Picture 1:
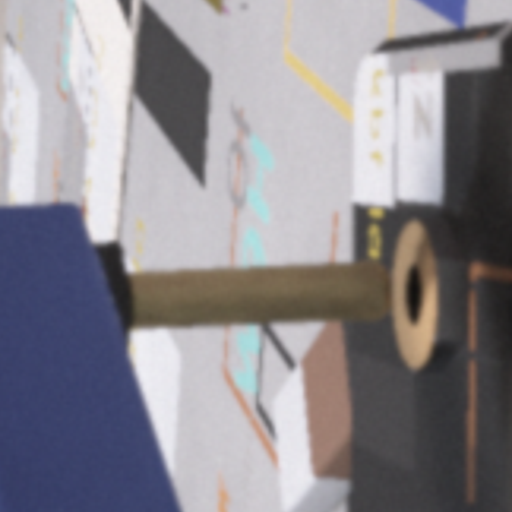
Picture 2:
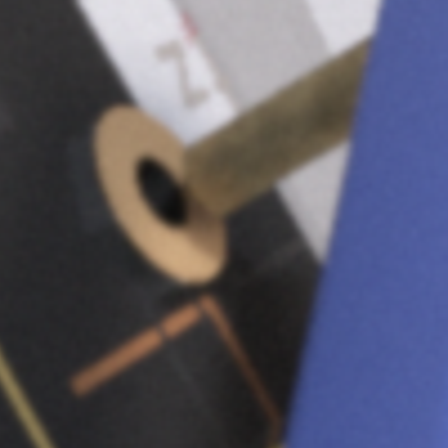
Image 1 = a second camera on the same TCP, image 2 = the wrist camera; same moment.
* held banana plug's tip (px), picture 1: (385, 290)
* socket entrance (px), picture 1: (414, 294)
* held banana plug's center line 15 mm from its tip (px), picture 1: (164, 299)
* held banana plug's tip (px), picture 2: (200, 183)
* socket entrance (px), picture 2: (161, 193)
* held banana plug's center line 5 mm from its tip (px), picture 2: (271, 140)
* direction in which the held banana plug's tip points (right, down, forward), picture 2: [-0.72, 0.52, 0.46]
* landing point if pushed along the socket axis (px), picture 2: (169, 201)
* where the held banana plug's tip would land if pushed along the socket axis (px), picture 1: (417, 290)
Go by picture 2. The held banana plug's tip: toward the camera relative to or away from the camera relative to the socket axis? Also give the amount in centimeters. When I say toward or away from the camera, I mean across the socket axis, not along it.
0.0 cm
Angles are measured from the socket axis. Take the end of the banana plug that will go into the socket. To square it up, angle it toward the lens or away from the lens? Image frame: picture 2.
Toward the lens
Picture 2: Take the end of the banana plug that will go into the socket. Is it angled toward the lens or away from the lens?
Away from the lens
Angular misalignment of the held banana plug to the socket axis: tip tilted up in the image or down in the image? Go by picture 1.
up
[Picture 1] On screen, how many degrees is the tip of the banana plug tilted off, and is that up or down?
4°, up
